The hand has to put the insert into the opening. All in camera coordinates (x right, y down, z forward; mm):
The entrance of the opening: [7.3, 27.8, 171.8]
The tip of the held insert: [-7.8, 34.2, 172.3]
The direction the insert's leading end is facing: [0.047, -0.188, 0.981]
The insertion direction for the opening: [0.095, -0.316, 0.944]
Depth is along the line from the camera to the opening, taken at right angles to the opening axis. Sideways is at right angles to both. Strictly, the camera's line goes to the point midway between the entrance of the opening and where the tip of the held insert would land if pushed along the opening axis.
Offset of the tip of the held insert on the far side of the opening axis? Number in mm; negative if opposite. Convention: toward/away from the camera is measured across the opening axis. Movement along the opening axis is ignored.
+9
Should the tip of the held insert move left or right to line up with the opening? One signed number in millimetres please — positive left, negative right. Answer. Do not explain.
-14
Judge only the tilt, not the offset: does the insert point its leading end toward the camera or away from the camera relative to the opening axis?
away
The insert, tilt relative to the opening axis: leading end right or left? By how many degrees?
left, 1°
